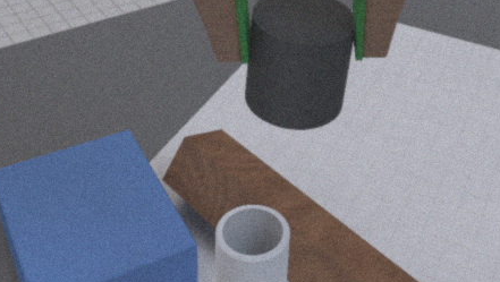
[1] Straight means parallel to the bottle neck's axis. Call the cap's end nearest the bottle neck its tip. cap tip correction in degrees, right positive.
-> 3
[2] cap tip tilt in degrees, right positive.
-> -3
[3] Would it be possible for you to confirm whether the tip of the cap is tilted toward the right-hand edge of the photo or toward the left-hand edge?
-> It is tilted toward the left-hand edge.
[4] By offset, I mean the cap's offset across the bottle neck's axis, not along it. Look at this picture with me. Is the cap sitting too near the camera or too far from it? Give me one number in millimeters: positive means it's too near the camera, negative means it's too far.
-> -6.2 mm
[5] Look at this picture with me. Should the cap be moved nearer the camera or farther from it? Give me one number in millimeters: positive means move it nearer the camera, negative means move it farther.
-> +6.2 mm
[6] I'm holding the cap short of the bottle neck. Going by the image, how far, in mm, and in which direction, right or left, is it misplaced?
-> 7.7 mm, right
